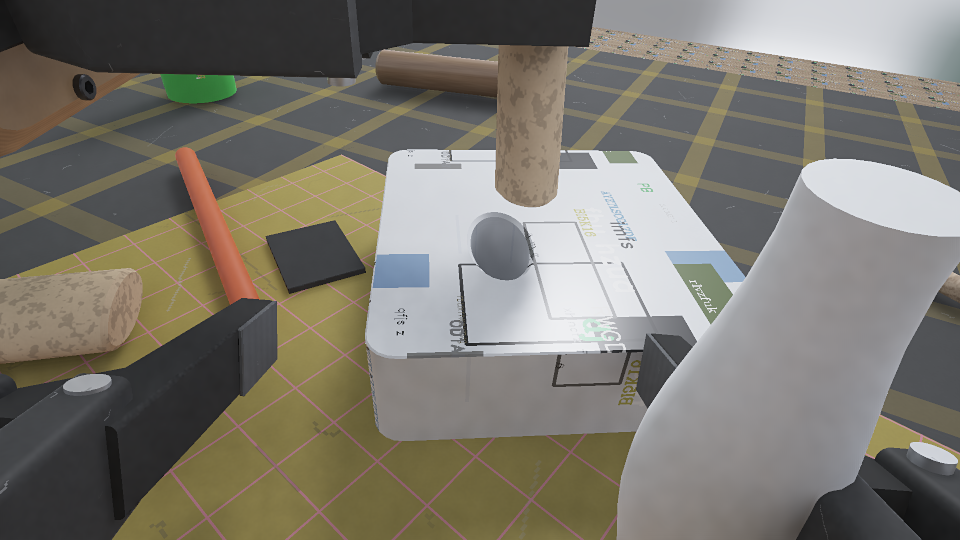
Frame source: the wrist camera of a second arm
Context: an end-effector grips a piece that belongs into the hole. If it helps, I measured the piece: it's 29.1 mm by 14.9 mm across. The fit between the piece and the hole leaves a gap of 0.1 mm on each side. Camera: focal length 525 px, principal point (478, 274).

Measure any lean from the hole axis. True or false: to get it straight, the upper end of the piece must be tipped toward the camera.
True
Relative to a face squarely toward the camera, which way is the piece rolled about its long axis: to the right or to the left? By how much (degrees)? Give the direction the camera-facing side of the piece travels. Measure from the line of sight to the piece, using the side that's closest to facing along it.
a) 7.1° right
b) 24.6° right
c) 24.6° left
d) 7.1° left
a
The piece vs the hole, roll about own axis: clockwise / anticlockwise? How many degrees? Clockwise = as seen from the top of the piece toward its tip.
Clockwise, 3.1°
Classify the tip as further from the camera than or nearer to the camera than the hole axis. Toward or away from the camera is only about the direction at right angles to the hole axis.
Further
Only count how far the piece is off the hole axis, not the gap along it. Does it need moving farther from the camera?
No.
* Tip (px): (525, 192)
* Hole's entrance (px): (499, 243)
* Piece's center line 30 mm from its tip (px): (531, 60)
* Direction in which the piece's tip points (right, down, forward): [-0.01, 0.92, 0.39]
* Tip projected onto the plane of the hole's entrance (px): (520, 240)
